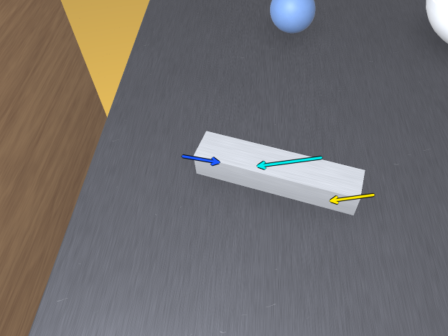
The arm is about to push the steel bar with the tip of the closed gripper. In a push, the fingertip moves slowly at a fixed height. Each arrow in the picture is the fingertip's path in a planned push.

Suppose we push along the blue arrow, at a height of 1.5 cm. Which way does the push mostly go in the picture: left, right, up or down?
right

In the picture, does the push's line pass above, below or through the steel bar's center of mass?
Through it

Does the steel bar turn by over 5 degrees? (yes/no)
no
